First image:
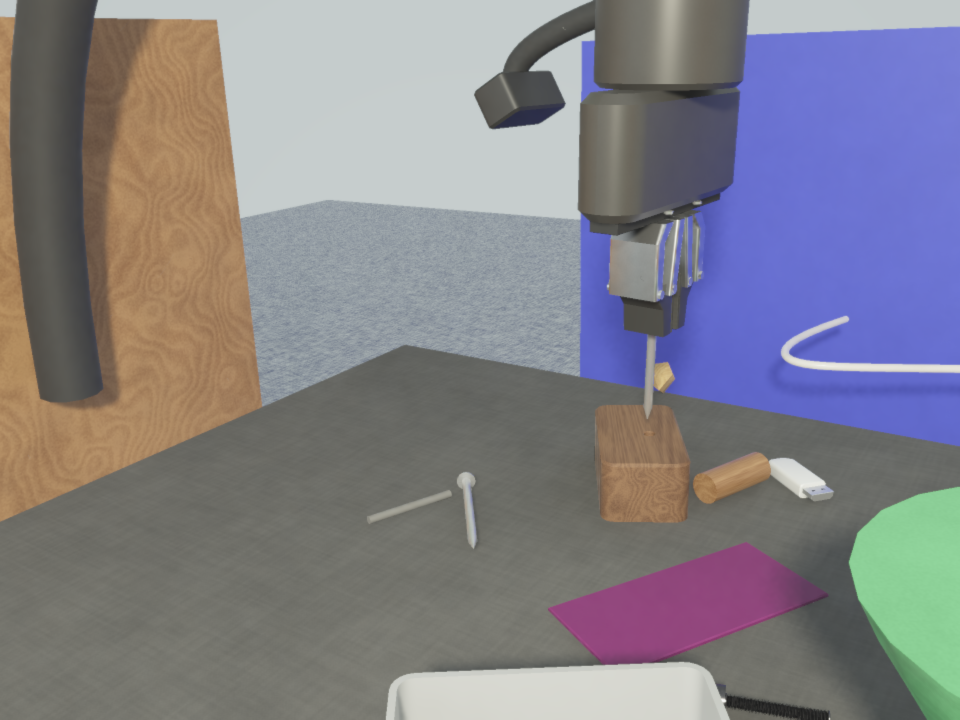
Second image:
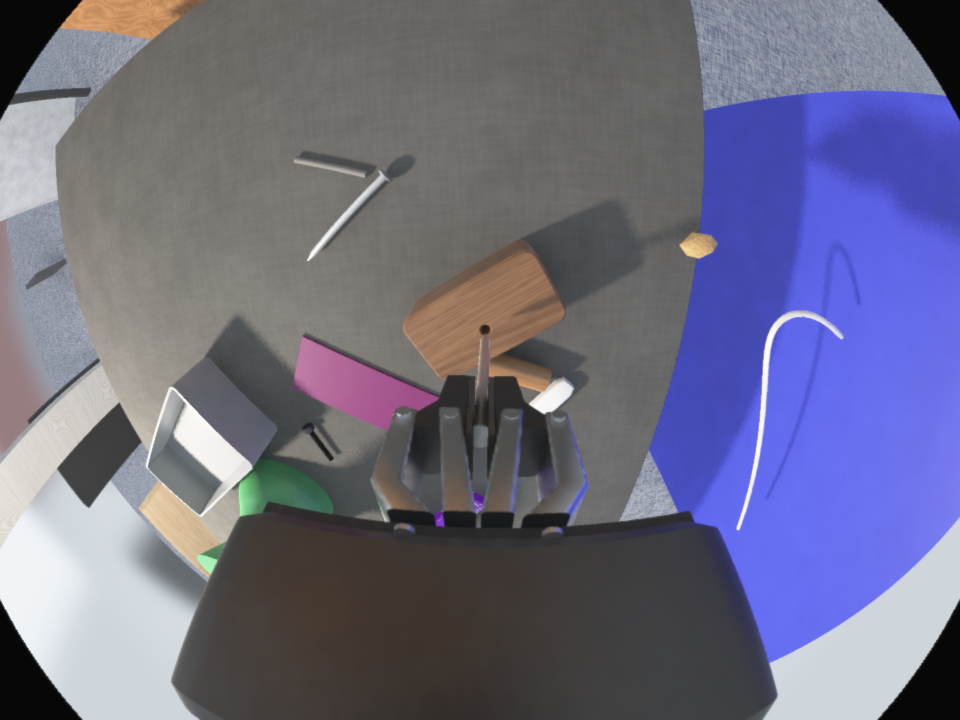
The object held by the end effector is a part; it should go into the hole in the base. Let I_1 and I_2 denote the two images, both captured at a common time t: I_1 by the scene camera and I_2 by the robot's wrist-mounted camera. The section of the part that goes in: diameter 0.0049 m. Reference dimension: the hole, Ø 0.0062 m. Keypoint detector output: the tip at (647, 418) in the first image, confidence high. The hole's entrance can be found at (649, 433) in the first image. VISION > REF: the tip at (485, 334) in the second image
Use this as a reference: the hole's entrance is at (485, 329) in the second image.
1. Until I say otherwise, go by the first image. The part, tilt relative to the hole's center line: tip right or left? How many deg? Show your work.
Tip at (647, 418)
30 mm back along its center line: (650, 370)
If it were straight, that would be at (648, 369)
The difference has a component of 1.4 px right
At about 1.81 px/mm, that's 1.4 / 1.81 = 0.8 mm
Its rear end leans asin(0.8 / 30) = 2° that way, so its tip points left
Answer: Left, 2 degrees
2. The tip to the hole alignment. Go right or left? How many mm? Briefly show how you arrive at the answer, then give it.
Tip at (647, 418), hole at (649, 433)
Gap along the axis ≈ 8.9 mm
Pushed straight in, it lands at (646, 433)
Its miss has a component of 2.4 px left
Scale that way ≈ 1.77 px/mm
Offset = 2.4 / 1.77 = 1.4 mm
Answer: Right, 1.4 mm
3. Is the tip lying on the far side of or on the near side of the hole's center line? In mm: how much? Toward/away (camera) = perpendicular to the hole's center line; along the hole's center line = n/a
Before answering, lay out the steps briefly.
The first image: tip at (647, 418), hole at (649, 433)
The second image: tip at (485, 334), hole at (485, 329)
Let g be the gap along the axis, d the offset away from the first image's camera, and s the offset to the right in the first image
s ≈ -1.3 mm
In the first image it looks 8.5 mm out along the axis: 0.92 g + 0.4 d = 8.5
In the second image it looks 0.1 mm across the axis (right is positive): 0.9 d + 0.43 s = 0.1
Solving: g = 8.9 mm, d = 0.7 mm
Answer: Far side, 0.7 mm
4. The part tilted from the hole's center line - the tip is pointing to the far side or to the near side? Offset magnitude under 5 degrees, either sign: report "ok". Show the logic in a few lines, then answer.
If it were straight, the part would be seen about 68° from end-on
It's seen about 65° from end-on
Its rear end leans 68 - 65 = 3° to the near side, so its tip points to the far side
Answer: ok
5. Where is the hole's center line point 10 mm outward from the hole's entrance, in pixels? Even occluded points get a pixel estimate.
(649, 417)
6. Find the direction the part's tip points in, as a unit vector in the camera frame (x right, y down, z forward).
[0.01, 0.93, 0.36]
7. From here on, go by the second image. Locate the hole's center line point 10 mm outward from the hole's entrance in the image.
(485, 337)
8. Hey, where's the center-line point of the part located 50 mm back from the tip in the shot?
(482, 389)
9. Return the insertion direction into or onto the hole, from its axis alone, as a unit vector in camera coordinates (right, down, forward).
[0.02, -0.49, 0.87]
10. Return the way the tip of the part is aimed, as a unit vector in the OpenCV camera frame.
[0.04, -0.52, 0.85]
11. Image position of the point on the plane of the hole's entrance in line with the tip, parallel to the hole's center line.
(485, 327)
